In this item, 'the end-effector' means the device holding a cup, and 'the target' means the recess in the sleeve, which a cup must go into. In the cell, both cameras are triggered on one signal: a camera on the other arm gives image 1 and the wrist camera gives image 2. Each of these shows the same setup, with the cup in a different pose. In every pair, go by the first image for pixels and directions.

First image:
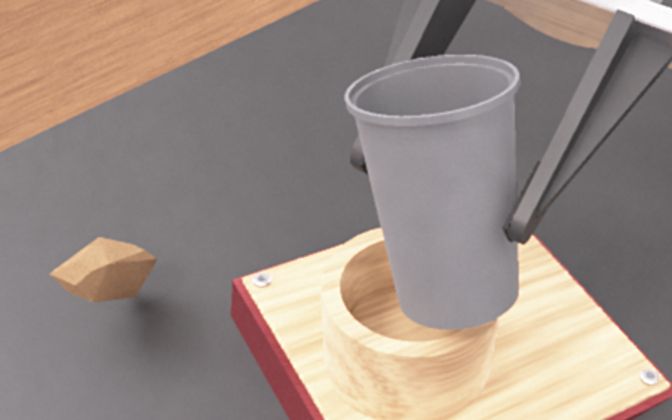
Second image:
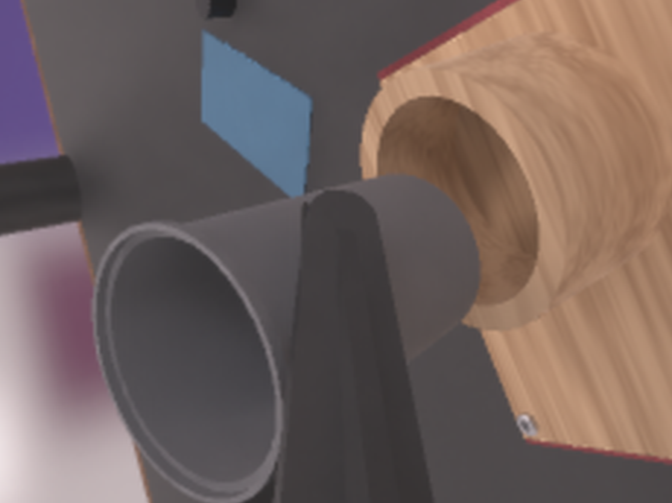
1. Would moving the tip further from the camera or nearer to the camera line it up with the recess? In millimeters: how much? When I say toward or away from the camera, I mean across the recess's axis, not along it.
7 mm further
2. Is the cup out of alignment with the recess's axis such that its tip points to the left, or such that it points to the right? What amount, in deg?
12° right
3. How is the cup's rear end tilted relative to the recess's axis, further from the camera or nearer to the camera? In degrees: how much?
13° further
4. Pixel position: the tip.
[459, 294]
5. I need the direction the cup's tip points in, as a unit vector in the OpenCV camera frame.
[0.12, 0.79, 0.60]
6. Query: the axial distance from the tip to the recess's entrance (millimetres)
6

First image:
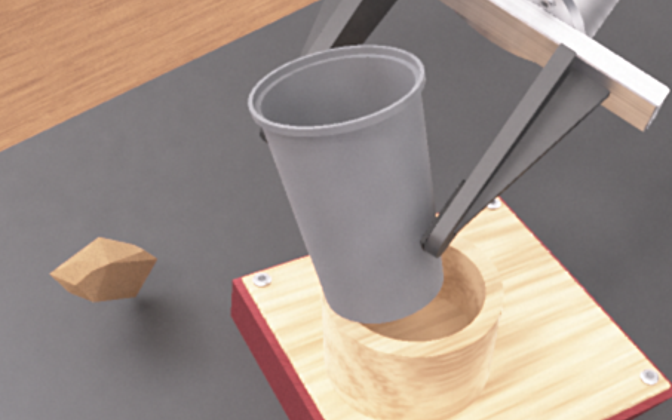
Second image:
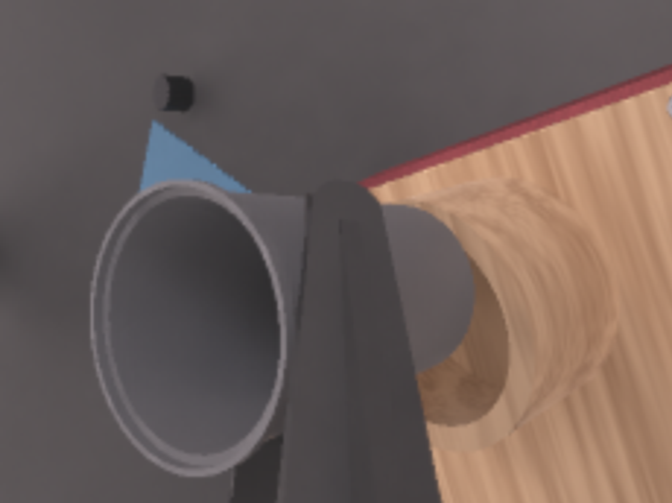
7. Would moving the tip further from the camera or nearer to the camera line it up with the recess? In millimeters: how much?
4 mm further
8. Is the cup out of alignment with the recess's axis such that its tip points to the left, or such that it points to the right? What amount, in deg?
13° right
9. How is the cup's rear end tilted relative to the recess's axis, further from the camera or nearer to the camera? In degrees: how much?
7° further
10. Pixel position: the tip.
[384, 283]
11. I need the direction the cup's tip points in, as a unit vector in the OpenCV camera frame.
[0.13, 0.72, 0.68]
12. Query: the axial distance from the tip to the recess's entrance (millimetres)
5

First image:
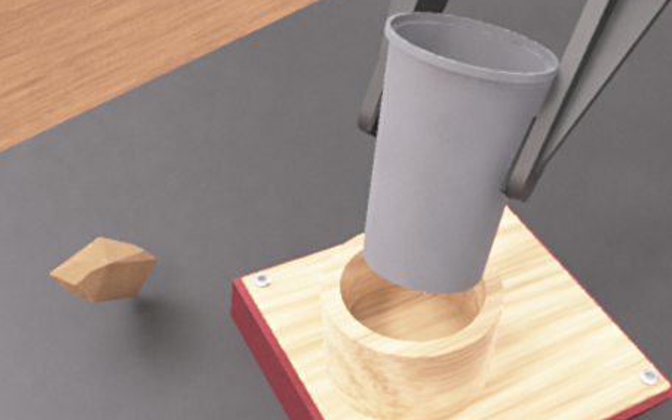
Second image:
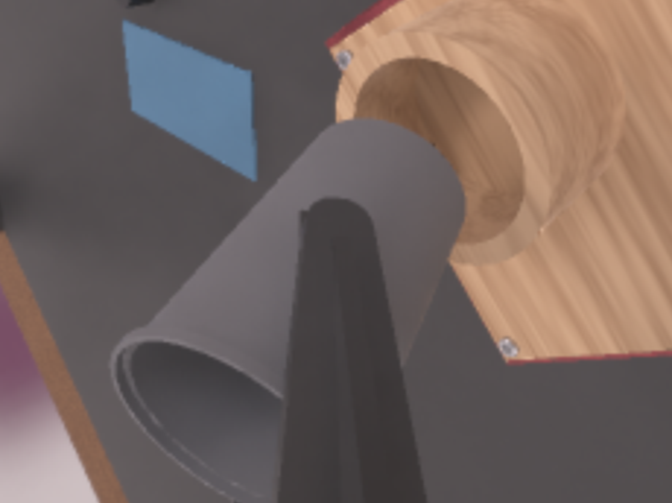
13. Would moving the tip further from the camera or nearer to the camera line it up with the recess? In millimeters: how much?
3 mm further
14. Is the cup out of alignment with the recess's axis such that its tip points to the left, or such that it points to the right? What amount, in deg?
7° left
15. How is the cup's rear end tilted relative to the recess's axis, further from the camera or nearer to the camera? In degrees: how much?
15° further
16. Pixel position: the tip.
[423, 260]
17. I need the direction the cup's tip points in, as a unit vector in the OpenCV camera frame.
[-0.22, 0.79, 0.57]
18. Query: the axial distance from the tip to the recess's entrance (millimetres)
14

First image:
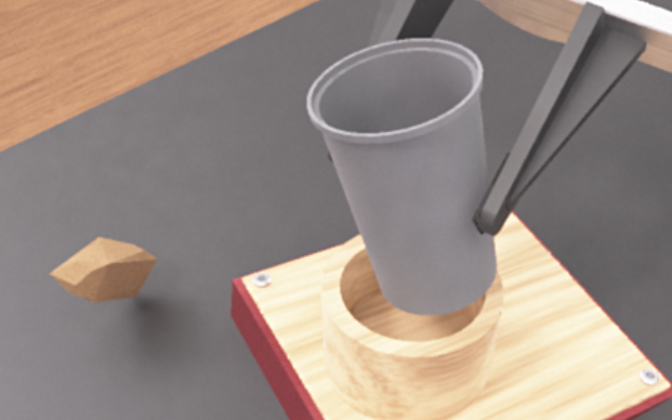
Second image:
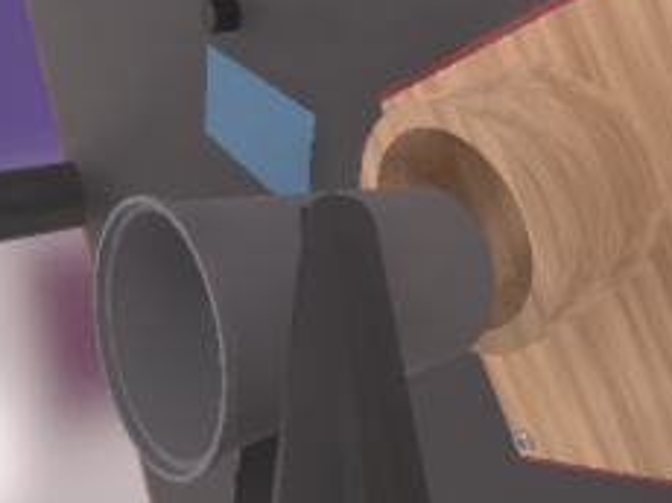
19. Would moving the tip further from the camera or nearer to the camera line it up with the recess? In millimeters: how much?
1 mm nearer
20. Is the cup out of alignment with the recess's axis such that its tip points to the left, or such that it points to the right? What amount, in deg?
14° right
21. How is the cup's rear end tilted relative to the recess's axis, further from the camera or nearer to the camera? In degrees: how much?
2° further
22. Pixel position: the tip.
[438, 272]
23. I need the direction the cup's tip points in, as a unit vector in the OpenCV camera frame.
[0.16, 0.66, 0.73]
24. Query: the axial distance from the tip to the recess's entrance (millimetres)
6

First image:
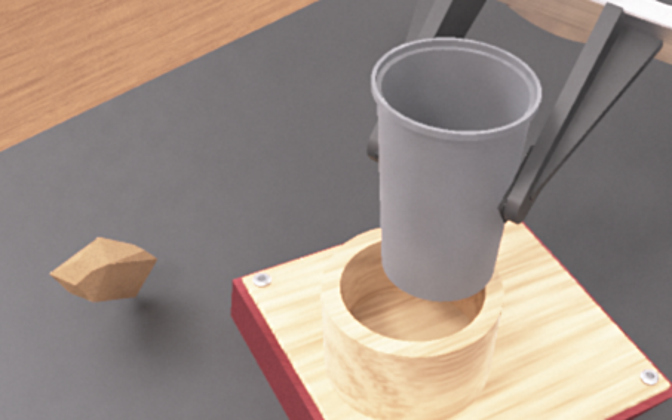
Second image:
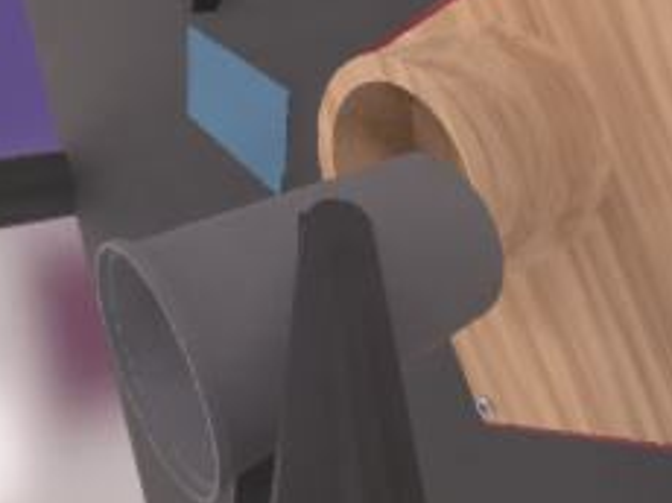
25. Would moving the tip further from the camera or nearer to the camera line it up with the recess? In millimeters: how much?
12 mm nearer
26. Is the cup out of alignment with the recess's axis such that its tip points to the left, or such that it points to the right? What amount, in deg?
0°
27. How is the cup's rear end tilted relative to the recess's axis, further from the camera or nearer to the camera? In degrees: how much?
0°
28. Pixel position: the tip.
[438, 260]
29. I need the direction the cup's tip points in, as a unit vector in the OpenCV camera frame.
[-0.09, 0.64, 0.77]
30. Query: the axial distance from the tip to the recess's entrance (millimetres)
0
